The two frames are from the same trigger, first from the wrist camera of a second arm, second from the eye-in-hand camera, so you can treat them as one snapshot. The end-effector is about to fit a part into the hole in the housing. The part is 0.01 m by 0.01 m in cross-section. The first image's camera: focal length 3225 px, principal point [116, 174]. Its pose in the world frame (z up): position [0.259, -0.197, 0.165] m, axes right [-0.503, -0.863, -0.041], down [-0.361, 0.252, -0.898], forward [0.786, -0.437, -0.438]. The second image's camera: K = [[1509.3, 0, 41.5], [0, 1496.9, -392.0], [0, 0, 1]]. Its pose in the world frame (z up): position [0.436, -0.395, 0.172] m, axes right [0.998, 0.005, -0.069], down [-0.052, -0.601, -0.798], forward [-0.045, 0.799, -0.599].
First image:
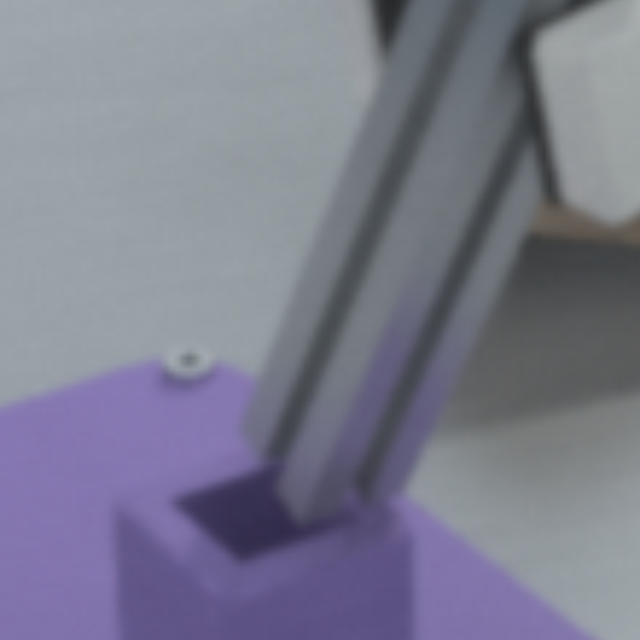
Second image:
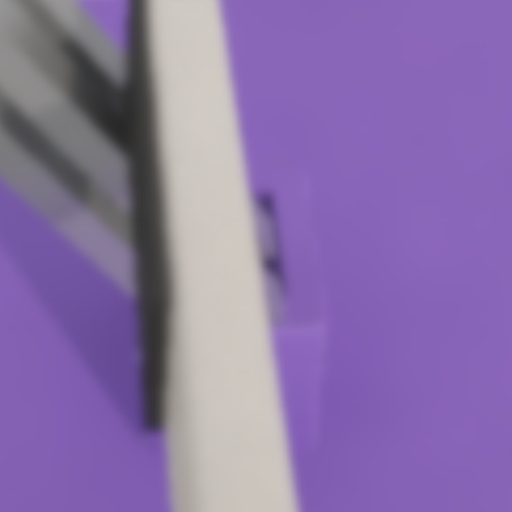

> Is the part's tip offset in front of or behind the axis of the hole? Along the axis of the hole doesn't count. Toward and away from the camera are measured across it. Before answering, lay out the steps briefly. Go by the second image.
The second image: leading end at [229, 281], hole at [224, 243]
The first image: leading end at [320, 462], hole at [263, 510]
Let g be the gap along the axis, d the offset away from the second image's camera, and s the offset to the right in the second image
s ≈ 0.5 mm
In the second image it looks -3.4 mm out along the axis: 0.5 g + 0.87 d = -3.4
In the first image it looks 3.7 mm out along the axis: 0.85 g - 0.23 d + 0.48 s = 3.7
Solving: g = 2.6 mm, d = -5.4 mm
Answer: In front
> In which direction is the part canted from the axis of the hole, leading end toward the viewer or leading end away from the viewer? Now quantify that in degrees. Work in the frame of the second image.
Away, 8°
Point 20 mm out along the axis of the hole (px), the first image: [257, 287]
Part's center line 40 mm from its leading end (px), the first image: [477, 98]
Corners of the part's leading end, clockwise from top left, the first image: [237, 430], [339, 404], [403, 495], [299, 523]
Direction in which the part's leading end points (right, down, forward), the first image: [-0.24, 0.71, 0.66]
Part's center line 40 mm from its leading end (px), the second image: [43, 93]
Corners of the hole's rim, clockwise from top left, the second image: [165, 194], [273, 190], [287, 295], [171, 298]
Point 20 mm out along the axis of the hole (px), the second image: [225, 126]
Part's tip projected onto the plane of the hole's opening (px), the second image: [229, 295]
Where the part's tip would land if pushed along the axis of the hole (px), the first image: [320, 490]
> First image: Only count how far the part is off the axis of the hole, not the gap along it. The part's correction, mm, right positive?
-4.6 mm
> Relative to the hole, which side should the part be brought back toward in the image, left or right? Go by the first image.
Left
